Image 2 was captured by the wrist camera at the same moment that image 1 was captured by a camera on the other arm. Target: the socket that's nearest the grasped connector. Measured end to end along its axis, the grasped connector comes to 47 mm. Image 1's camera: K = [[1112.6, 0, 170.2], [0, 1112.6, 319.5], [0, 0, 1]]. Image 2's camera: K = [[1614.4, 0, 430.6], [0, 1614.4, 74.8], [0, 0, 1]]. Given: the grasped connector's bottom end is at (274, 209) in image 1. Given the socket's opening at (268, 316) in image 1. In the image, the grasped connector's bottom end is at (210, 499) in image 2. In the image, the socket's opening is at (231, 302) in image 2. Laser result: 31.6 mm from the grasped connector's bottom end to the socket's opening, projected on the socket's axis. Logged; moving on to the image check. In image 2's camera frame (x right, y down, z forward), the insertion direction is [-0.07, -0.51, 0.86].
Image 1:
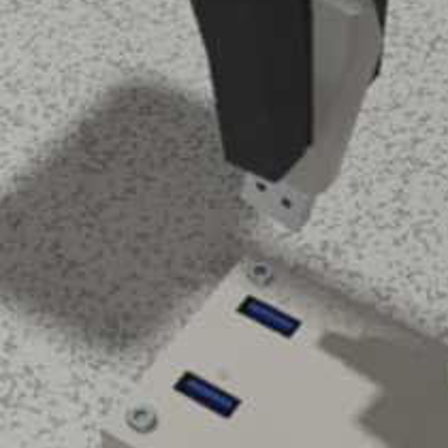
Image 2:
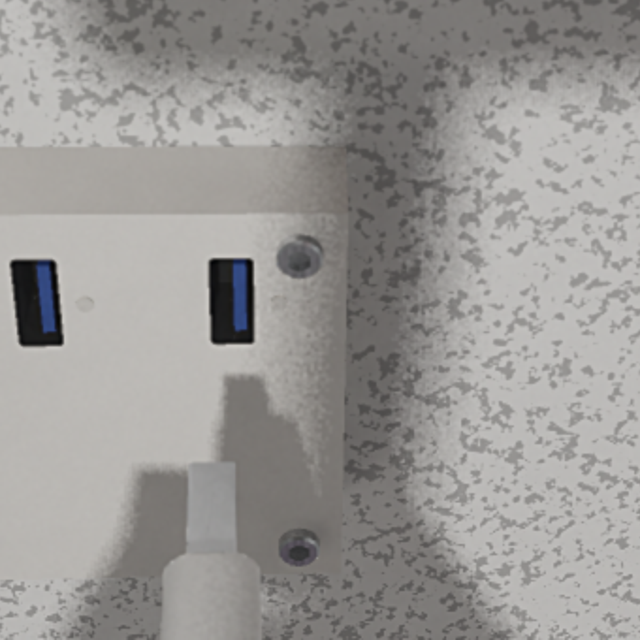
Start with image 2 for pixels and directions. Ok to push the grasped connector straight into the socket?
No. Swing the grasped connector's rear end 3° left and 7° to the near side, pivoting on its tip. Turn it 3° counterclockwise, as seen from its rear end. Shift the grasped connector 1 mm right. Then slide it straight in.
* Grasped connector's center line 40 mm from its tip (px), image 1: (325, 29)
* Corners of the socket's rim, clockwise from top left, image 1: (248, 293), (303, 321), (289, 340), (234, 311)
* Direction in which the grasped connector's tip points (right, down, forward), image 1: [-0.11, 0.58, 0.81]
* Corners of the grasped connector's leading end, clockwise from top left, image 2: (188, 460), (235, 460), (231, 537), (186, 538)
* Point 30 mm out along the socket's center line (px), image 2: (220, 490)
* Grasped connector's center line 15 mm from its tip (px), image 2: (210, 632)
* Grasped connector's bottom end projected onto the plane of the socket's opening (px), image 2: (224, 300)
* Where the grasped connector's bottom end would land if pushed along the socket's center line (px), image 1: (265, 318)
